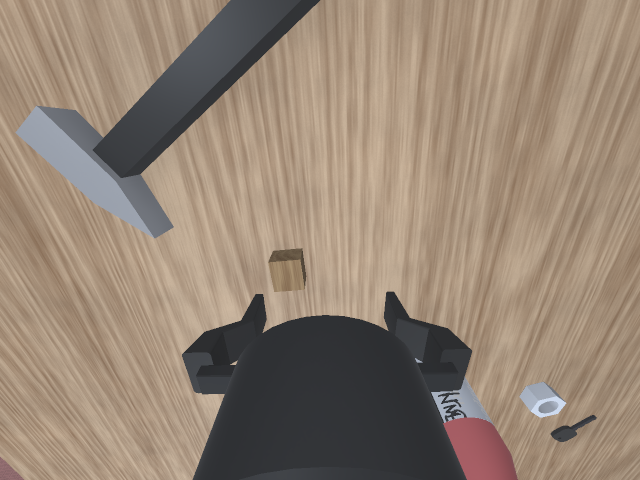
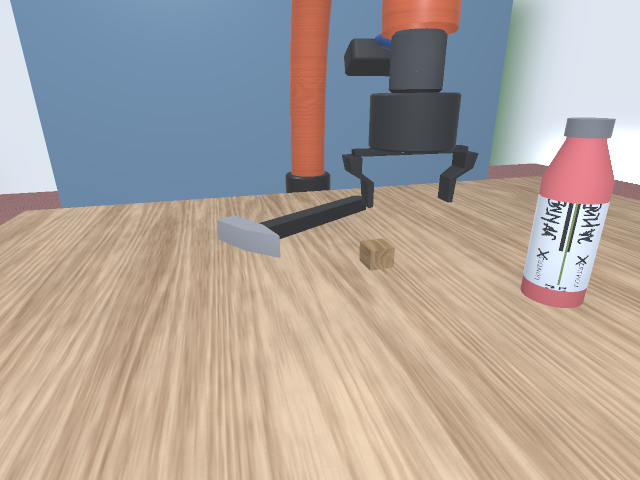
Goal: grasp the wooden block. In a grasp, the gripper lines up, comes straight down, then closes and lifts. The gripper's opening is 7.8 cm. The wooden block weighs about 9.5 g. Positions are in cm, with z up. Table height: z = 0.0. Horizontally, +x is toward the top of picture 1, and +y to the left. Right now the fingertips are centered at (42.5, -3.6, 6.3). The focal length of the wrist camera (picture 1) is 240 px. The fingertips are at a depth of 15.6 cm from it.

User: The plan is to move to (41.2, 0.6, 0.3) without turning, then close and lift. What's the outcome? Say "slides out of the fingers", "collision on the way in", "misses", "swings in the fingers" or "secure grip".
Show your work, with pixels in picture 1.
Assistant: Open fingertips: (234, 275) and (320, 273)
Their height above the table: 0.3 cm
Way in: clear.
The fingers overlap it by 1.8 cm from their tips.
Width at the pads: 2.6 cm
Once gripped, the pads press on it head-on.
Weight: about 9.5 g
Center of mass: (288, 269), 0.9 cm horizontally from the middle of where it's gripped
The pads can hold that.
Answer: secure grip
